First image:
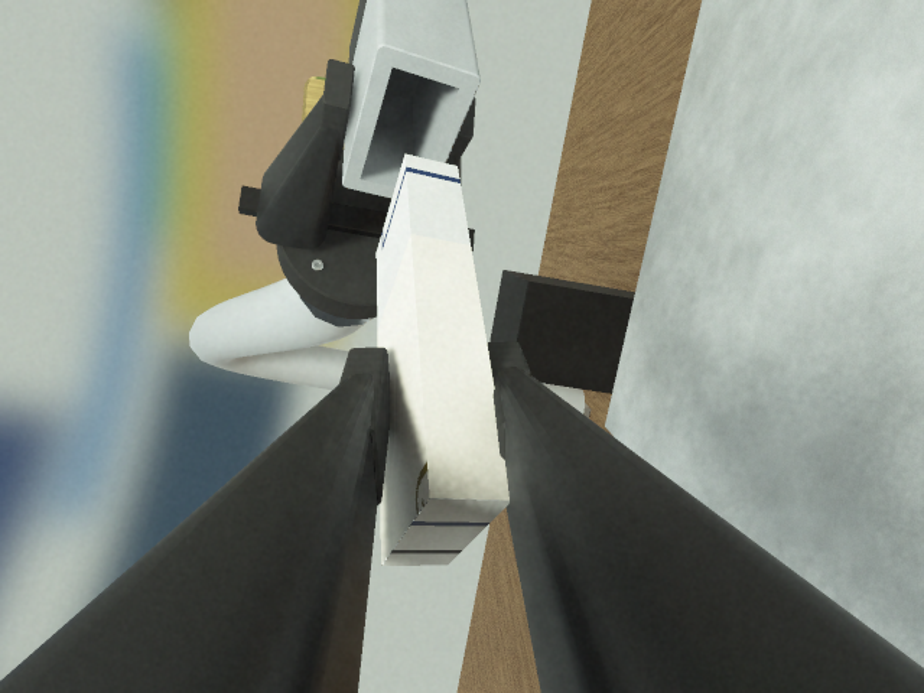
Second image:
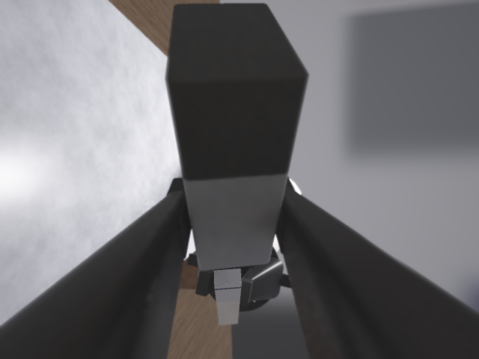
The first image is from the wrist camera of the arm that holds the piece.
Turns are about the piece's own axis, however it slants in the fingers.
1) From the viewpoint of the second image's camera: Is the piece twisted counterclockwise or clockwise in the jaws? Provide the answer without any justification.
Counterclockwise
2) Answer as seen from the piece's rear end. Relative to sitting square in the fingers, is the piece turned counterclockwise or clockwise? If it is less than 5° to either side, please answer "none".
Clockwise
